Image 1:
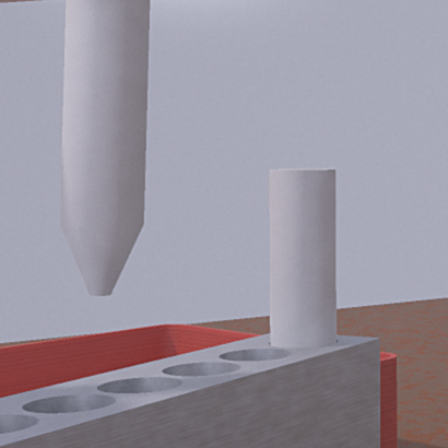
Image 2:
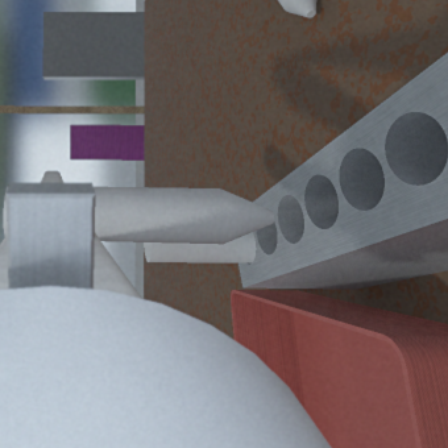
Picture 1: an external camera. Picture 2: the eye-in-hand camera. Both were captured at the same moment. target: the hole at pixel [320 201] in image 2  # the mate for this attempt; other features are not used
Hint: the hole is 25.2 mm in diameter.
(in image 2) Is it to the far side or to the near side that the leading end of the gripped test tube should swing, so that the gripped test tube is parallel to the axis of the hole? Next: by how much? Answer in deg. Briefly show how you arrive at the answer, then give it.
If it were straight, the gripped test tube would be seen about 64° from end-on
It's seen about 65° from end-on
Its tail end leans 65 - 64 = 1° to the far side, so its leading end points to the near side
So: Far side, 1°
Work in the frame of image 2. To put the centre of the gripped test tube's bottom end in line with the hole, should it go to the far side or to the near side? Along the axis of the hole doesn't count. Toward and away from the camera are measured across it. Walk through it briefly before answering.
Image 2: leading end at (270, 217), hole at (320, 201)
Image 1: leading end at (100, 294), hole at (140, 385)
Let g be the gap along the axis, d the offset away from image 2's camera, and s the offset downward in image 2
s ≈ 7.0 mm
In image 2 it looks 19.0 mm out along the axis: 0.85 g + 0.52 d - 0.01 s = 19.0
In image 1 it looks -11.5 mm across the axis (right is positive): 0.86 d - 0.5 s = -11.5
Solving: g = 28.1 mm, d = -9.3 mm
So: Far side
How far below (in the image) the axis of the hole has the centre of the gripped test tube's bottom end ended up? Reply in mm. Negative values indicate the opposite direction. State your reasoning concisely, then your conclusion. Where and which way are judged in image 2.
Leading end at (270, 217), hole at (320, 201)
Gap along the axis ≈ 28.1 mm
Pushed straight in, it lands at (335, 217)
Its miss has a component of 15.9 px toward the bottom of the picture
Scale that way ≈ 2.26 px/mm
Offset = 15.9 / 2.26 = 7.0 mm
So: 7.0
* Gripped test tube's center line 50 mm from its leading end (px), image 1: (104, 131)
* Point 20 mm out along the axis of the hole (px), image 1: (140, 320)
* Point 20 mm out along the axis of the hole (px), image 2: (277, 201)
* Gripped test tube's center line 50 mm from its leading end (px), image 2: (156, 214)
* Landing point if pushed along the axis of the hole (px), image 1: (100, 386)
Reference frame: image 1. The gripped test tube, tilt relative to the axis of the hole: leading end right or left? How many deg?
Left, 2°
